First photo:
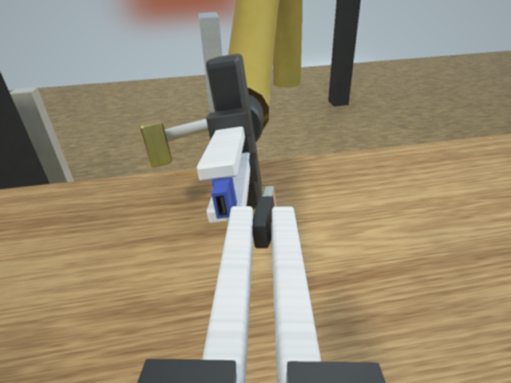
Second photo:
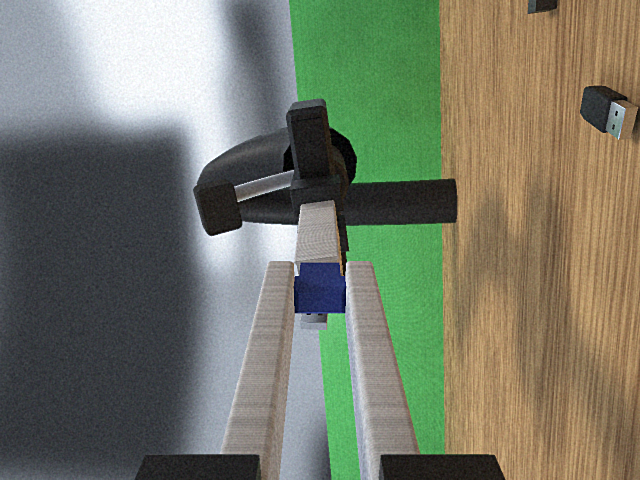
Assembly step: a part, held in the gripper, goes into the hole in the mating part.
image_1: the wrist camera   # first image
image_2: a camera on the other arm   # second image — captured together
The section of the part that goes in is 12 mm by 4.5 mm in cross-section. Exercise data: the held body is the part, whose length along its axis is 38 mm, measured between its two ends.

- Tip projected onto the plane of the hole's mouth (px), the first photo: [270, 194]
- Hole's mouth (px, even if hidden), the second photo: [320, 271]
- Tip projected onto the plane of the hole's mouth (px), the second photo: [313, 327]
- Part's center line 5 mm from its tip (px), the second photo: [314, 318]
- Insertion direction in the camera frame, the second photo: [0.00, 0.40, -0.92]
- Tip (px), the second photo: [313, 326]
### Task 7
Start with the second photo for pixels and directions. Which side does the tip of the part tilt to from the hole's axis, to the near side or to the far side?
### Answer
Far side
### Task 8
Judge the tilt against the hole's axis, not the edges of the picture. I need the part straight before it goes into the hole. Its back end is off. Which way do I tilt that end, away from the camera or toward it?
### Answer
Away from the camera.
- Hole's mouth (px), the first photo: [221, 205]
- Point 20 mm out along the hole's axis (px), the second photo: [320, 250]
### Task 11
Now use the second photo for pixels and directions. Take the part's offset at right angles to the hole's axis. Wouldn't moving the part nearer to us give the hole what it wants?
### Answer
Yes
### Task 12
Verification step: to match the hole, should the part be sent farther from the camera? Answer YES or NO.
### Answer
NO
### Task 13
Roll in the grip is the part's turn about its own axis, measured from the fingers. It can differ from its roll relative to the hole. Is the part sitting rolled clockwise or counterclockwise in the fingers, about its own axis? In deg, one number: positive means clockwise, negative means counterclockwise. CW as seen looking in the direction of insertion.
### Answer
-8.2
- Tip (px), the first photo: [271, 195]
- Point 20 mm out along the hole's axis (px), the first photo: [216, 223]
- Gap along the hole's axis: 1.3 mm
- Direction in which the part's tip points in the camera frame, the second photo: [-0.07, 0.54, -0.84]
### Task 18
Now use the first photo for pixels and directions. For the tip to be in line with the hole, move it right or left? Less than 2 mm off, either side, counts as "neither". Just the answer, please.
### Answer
Left
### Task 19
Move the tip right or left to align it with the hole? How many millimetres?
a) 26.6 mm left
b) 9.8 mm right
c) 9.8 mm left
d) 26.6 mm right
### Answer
a
